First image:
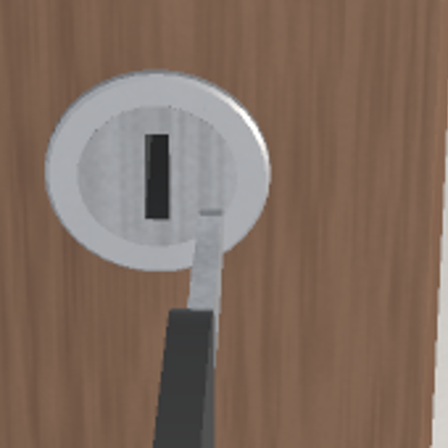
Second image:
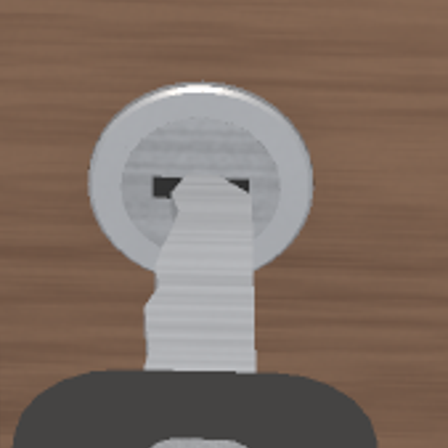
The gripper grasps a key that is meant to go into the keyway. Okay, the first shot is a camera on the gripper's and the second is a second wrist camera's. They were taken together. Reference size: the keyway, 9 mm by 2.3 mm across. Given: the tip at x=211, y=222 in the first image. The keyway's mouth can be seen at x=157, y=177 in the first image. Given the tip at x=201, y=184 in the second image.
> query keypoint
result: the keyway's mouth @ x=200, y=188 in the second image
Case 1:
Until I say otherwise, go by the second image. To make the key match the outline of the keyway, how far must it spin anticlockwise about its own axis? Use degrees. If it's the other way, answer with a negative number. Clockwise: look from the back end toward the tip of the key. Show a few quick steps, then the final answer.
Across its tip, its midline runs from x=186, y=184 to x=216, y=184
Matched to the keyway, that would run from x=186, y=183 to x=216, y=184
So it's rolled about 0°
So: 0
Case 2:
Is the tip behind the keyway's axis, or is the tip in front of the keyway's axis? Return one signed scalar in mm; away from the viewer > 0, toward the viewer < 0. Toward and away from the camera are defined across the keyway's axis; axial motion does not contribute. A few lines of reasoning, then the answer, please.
The second image: tip at x=201, y=184, keyway at x=200, y=188
The first image: tip at x=211, y=222, keyway at x=157, y=177
Let g be the gap along the axis, d the offset away from the second image's camera, and s the offset to the right in the second image
s ≈ 0.0 mm
In the second image it looks -0.4 mm out along the axis: 0.52 g + 0.85 d = -0.4
In the first image it looks 5.1 mm across the axis (right is positive): -1.0 d + 0.05 s = 5.1
Solving: g = 7.6 mm, d = -5.1 mm
So: -5.1
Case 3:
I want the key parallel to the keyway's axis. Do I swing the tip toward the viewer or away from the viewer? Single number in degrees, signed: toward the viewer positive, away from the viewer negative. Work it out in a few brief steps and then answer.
If it were straight, the key would be seen about 31° from end-on
It's seen about 34° from end-on
Its back end leans 34 - 31 = 3° away from the viewer, so its tip points toward the viewer
So: -3
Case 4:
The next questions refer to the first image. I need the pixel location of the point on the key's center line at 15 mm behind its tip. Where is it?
x=202, y=322
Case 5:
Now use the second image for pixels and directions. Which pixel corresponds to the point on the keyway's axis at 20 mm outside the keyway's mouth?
x=195, y=316
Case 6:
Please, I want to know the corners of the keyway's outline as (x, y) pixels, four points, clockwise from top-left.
x=152, y=176, x=249, y=179, x=248, y=200, x=152, y=197
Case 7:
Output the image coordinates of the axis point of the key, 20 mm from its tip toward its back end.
x=198, y=328
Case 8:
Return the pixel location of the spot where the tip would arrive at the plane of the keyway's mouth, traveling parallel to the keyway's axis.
x=202, y=140
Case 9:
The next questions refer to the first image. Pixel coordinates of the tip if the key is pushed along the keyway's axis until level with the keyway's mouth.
x=211, y=178
